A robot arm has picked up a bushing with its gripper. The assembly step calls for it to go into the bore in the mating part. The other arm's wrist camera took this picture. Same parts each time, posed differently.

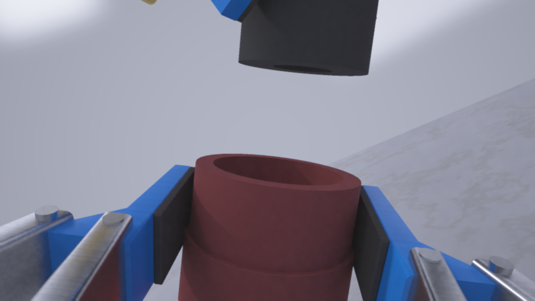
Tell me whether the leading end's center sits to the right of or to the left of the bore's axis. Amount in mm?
3.5 mm right
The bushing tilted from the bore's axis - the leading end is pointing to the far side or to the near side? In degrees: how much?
2° to the far side
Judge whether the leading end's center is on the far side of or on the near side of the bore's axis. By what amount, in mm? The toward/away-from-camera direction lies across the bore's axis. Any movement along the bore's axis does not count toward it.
3.1 mm to the near side
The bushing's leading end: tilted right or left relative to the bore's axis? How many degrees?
1° right
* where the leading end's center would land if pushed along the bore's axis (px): (288,171)
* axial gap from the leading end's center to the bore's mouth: 32.2 mm

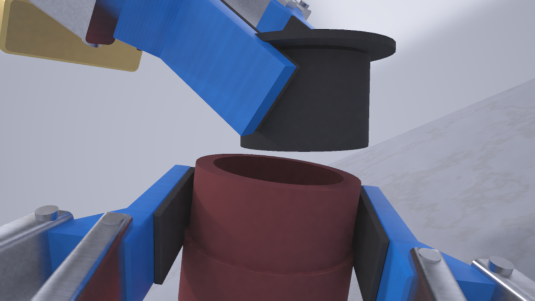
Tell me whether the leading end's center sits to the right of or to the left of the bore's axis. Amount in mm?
7.0 mm right
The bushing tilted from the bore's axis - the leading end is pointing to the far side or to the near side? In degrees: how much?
1° to the near side
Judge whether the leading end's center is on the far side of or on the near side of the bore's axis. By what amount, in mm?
3.2 mm to the near side
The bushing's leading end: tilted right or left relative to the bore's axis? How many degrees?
8° right
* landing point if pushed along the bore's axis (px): (299,173)
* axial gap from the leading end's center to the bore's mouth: 9.1 mm

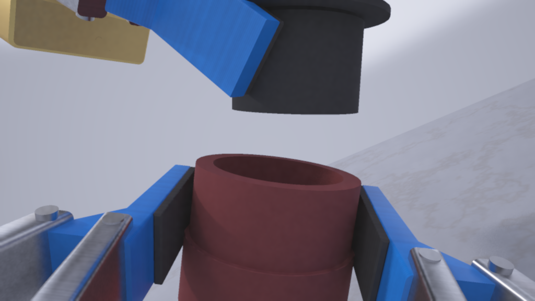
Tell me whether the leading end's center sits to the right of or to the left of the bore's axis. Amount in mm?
2.7 mm right
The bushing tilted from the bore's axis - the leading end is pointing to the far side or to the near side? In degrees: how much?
3° to the far side
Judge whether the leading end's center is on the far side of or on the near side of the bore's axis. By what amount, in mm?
1.4 mm to the near side
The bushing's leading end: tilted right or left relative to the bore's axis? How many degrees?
5° right
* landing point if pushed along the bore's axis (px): (286,170)
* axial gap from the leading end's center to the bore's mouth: 19.5 mm
